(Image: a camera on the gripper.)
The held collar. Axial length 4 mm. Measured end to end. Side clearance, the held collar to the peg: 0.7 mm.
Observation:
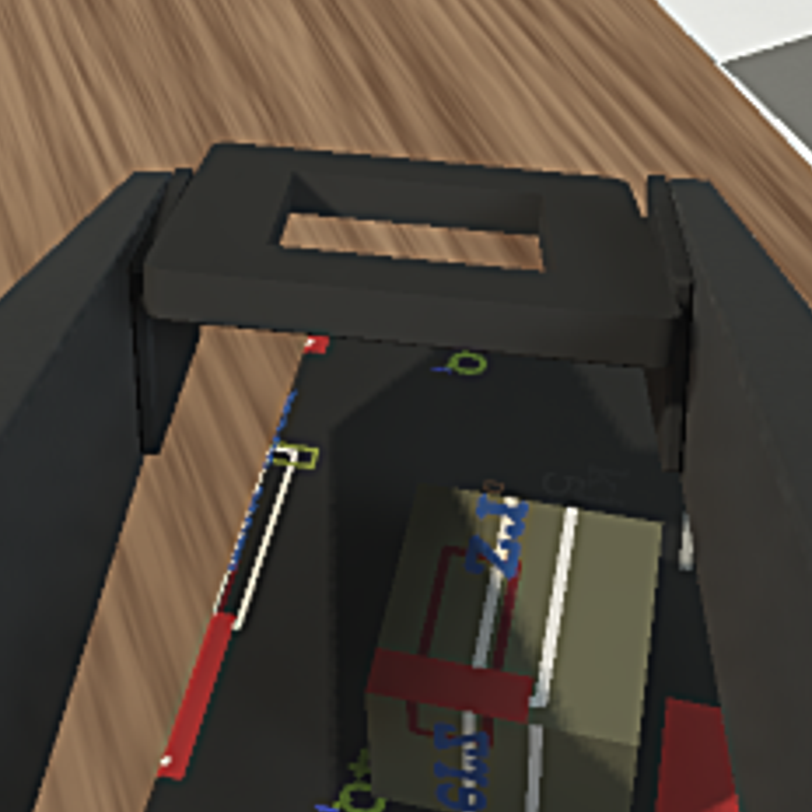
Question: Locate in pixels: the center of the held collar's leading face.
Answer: (410, 263)
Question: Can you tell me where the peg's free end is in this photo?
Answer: (519, 604)
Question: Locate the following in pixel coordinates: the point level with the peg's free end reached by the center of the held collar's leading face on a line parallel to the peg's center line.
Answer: (414, 418)
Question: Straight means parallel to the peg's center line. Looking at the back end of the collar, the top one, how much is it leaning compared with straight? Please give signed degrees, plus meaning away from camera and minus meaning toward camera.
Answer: +26°
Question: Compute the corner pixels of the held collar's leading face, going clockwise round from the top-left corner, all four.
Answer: (211, 181), (622, 219), (677, 373), (137, 319)
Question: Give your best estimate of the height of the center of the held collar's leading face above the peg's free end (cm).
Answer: 2.08 cm
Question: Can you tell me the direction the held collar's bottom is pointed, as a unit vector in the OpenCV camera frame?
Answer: [-0.07, 0.97, 0.22]
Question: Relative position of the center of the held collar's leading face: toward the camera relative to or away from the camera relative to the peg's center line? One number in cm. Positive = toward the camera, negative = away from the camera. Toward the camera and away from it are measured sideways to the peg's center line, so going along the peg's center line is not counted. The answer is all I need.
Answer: -2.07
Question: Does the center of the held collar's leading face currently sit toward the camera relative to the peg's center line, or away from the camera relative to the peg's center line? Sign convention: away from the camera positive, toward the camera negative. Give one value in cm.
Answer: 2.07
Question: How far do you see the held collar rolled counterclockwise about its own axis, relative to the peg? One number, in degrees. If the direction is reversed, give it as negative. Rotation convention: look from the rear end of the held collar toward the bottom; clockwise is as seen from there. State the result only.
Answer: 9
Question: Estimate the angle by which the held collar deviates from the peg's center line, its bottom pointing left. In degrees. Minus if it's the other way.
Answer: 5
